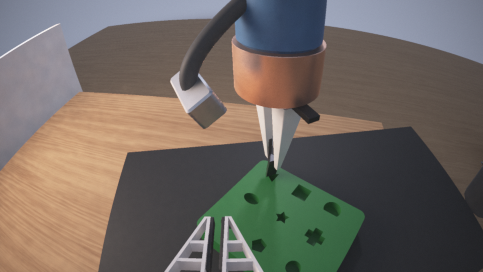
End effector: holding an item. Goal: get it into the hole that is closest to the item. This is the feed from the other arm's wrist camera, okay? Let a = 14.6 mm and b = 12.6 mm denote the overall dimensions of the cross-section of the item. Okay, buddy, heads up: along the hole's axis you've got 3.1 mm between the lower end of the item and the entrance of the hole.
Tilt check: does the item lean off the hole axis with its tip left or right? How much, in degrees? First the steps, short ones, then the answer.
Tip at [269, 173]
20 mm back along its center line: [272, 162]
If it were straight, that would be at [270, 162]
The difference has a component of 1.7 px right
At about 0.82 px/mm, that's 1.7 / 0.82 = 2.1 mm
Its top leans asin(2.1 / 20) = 6° that way, so its tip points left
=> 6° left
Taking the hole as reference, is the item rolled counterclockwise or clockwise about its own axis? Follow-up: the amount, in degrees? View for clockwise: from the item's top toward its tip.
26° clockwise
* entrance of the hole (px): [272, 176]
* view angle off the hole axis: 40°
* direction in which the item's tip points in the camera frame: [-0.08, 0.76, 0.65]
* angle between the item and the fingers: 6°
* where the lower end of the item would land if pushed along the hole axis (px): [269, 174]
